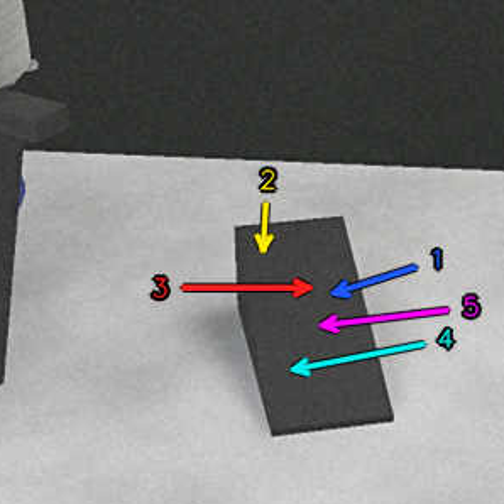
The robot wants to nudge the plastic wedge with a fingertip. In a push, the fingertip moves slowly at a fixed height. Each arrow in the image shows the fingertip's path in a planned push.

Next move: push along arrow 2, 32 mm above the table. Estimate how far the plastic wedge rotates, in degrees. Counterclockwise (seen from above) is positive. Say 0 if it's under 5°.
11
